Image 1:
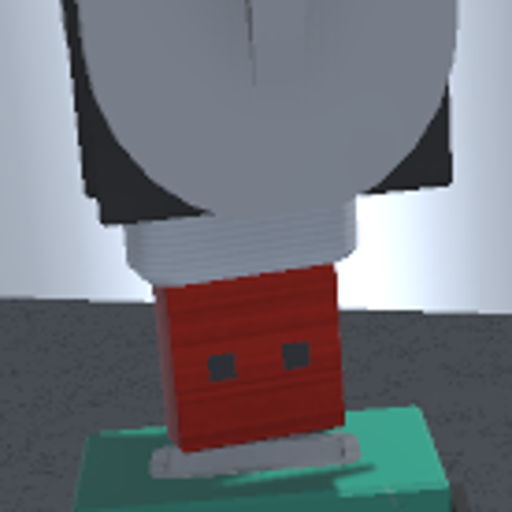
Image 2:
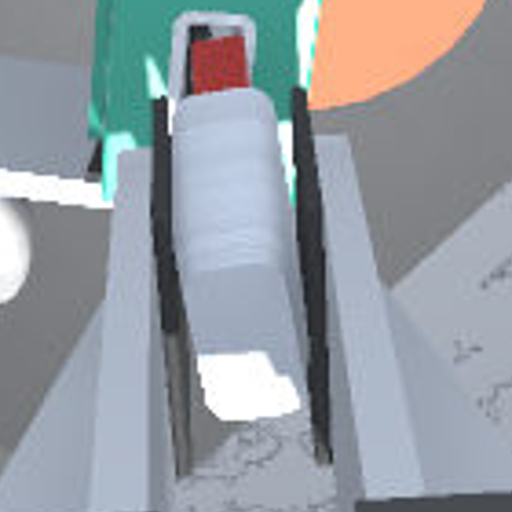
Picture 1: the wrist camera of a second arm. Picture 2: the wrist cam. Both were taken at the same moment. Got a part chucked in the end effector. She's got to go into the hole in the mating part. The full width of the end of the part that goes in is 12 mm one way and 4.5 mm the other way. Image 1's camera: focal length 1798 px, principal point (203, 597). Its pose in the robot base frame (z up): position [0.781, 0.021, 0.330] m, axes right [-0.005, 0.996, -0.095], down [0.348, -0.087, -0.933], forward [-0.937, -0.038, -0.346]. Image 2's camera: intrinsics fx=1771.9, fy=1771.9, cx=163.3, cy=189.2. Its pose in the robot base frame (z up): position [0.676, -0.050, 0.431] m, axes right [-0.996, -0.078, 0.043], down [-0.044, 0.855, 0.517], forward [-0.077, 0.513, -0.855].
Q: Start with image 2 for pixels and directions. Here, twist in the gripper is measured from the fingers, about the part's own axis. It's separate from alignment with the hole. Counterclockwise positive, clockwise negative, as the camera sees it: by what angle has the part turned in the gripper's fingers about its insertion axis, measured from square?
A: 6.4°

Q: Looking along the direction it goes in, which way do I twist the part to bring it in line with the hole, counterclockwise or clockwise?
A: Twist it 15.3° clockwise.

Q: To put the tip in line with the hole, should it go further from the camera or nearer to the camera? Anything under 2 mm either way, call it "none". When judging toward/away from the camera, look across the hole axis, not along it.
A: none
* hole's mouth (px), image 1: (254, 455)
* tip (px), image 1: (256, 432)
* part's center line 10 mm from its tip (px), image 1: (245, 292)
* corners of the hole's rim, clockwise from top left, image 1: (166, 451), (341, 437), (346, 459), (165, 474)
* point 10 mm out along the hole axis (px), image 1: (243, 314)
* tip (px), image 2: (229, 98)
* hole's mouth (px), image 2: (209, 88)
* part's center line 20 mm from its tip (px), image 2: (237, 222)
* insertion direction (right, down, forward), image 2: [0.00, -0.52, 0.85]
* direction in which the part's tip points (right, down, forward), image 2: [0.00, -0.52, 0.85]
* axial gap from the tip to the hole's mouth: 0.0011 m
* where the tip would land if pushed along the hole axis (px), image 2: (228, 92)
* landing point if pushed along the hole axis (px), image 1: (257, 447)

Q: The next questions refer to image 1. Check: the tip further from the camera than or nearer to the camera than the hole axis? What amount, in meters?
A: further, 0.0017 m
